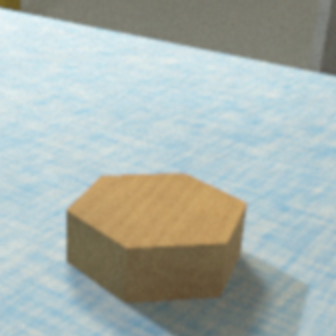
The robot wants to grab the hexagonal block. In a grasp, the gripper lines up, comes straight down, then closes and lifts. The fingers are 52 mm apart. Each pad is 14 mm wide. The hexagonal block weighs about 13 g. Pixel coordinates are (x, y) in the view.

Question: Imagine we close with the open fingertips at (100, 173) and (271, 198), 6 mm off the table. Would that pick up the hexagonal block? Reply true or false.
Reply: false
